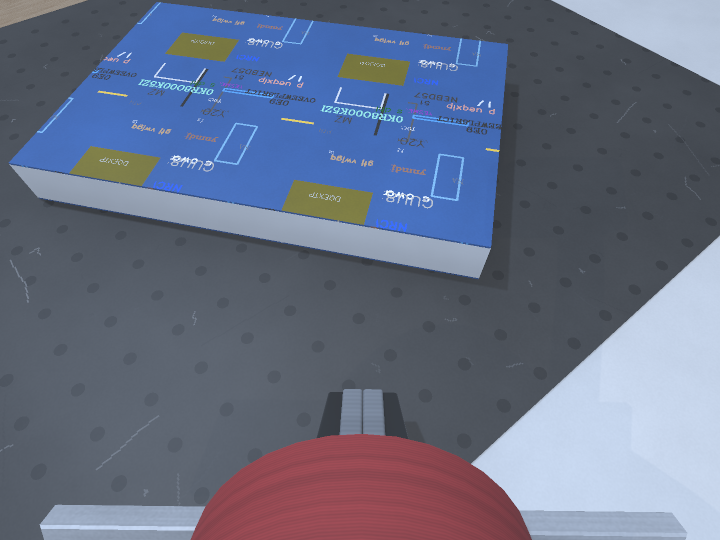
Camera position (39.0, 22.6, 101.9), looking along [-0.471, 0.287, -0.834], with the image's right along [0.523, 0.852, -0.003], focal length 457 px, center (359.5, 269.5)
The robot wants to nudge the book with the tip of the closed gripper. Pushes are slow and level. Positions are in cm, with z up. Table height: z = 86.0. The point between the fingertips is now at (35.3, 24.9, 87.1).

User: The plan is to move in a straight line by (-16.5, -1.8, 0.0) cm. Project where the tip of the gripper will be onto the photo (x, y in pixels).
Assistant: (150, 137)

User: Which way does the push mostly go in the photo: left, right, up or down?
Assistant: up

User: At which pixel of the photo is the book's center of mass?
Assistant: (289, 116)

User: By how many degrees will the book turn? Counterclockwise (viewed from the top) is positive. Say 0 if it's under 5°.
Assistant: -22

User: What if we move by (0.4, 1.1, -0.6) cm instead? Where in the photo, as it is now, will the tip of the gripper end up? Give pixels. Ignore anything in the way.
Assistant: (397, 408)

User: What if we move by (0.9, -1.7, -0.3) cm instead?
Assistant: (332, 465)
